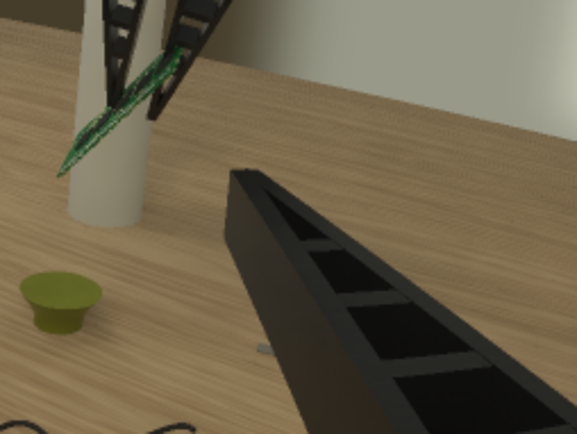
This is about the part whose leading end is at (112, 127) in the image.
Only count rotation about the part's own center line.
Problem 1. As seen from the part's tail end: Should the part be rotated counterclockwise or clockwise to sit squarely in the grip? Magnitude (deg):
26° clockwise

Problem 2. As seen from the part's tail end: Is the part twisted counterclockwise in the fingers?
yes

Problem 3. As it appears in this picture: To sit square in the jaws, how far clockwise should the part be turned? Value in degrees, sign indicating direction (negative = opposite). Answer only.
-26
